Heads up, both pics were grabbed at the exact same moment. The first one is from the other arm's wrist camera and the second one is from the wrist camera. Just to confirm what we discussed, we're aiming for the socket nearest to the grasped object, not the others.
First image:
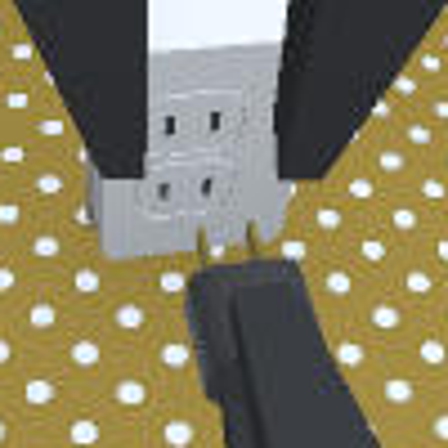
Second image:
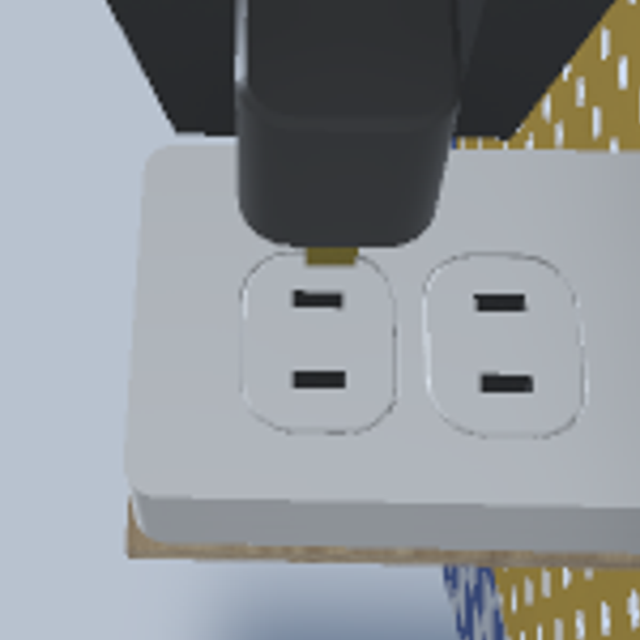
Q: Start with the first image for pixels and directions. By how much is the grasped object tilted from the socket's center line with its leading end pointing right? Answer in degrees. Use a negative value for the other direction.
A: 0.1
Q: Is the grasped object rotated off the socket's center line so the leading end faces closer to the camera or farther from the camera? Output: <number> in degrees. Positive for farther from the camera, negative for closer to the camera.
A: -0.1
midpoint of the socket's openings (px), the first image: [192, 123]
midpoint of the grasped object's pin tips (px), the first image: [224, 230]
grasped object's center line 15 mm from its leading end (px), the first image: [238, 278]
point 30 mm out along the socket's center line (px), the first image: [217, 207]
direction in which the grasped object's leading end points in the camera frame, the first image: [-0.18, -0.74, 0.65]
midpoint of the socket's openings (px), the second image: [318, 339]
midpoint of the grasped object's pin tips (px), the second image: [329, 216]
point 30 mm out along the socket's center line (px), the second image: [326, 243]
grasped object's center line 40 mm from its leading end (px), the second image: [346, 26]
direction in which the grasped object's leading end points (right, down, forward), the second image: [0.01, 0.53, 0.85]
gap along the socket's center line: 37.5 mm
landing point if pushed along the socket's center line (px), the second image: [318, 339]
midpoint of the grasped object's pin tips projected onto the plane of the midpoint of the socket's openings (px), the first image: [192, 123]
